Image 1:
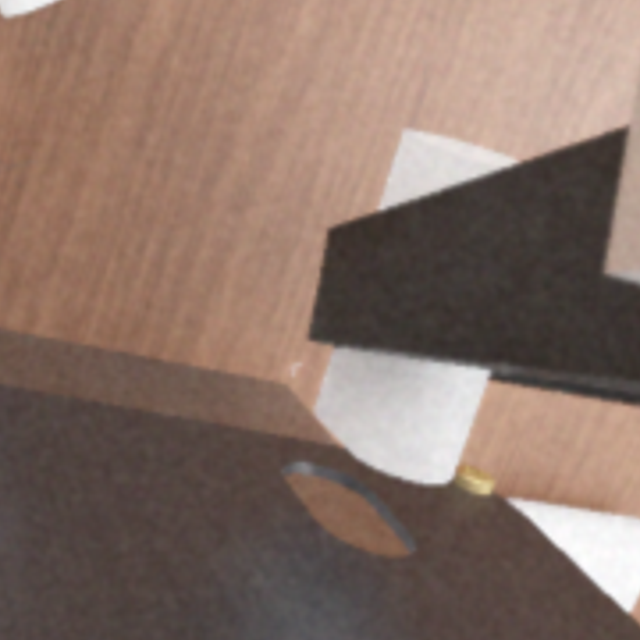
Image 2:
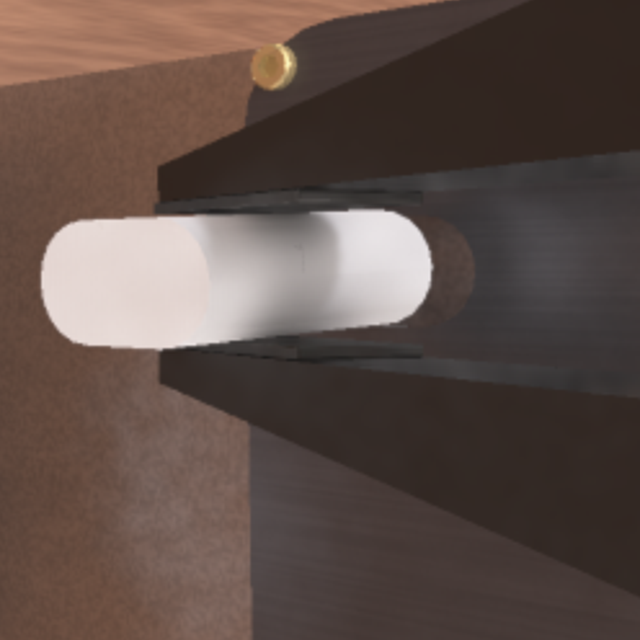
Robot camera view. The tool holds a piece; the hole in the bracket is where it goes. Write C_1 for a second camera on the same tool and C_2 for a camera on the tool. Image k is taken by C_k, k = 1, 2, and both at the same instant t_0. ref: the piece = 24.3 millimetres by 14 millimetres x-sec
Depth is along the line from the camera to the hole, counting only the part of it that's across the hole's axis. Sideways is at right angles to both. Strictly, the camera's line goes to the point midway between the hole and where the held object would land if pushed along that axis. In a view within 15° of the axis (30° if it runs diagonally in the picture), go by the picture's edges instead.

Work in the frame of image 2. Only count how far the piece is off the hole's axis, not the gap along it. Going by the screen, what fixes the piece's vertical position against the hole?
Bring it lower
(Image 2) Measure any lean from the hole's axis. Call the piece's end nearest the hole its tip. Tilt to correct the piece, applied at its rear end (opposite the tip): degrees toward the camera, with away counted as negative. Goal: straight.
2°
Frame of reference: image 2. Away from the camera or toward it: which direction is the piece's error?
Toward the camera.
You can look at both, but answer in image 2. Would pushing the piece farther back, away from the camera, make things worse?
No
